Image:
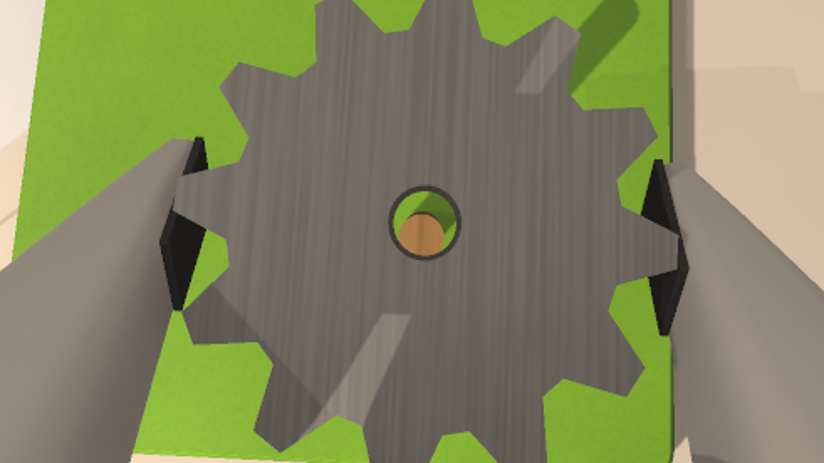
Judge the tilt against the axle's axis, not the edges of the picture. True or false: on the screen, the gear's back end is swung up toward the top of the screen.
True
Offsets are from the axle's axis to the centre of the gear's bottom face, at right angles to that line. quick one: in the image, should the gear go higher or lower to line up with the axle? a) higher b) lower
b
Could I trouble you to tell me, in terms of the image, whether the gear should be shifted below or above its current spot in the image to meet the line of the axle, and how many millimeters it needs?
Below, 2.4 mm
